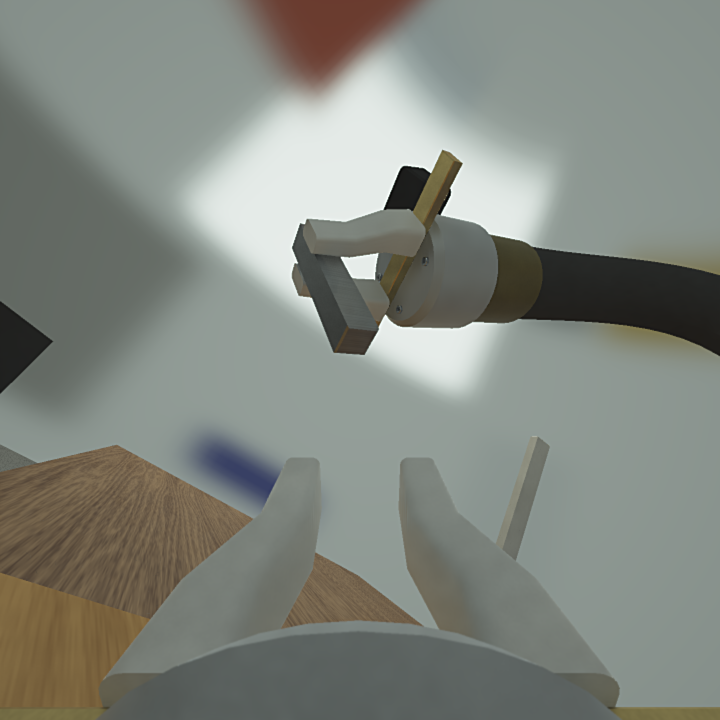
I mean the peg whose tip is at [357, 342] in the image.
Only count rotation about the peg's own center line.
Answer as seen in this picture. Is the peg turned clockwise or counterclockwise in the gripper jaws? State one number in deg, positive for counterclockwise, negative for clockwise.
-5

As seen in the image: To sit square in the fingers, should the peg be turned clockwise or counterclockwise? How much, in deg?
5 deg counterclockwise
